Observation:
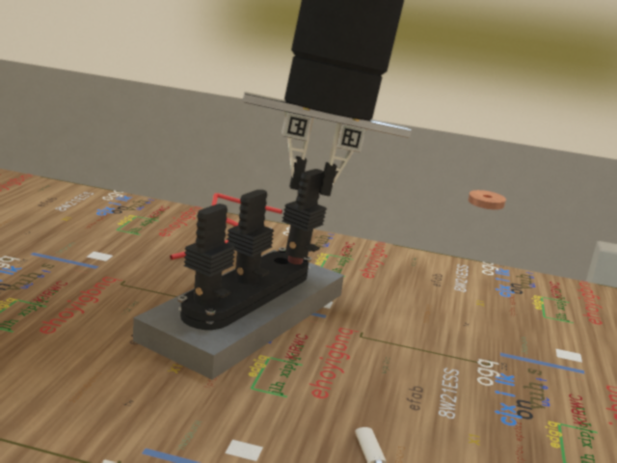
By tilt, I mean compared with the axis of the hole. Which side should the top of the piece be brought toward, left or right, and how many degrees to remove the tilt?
Left, 5°
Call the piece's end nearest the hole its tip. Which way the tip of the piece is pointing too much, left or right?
It points too much to the left.
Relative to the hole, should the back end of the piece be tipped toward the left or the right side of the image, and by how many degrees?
Toward the left side, 5 degrees
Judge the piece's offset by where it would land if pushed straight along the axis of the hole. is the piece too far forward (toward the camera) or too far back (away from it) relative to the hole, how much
too far forward, 5.4 mm
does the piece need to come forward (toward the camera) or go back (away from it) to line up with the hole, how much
back, 5.4 mm
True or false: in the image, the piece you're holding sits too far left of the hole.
False
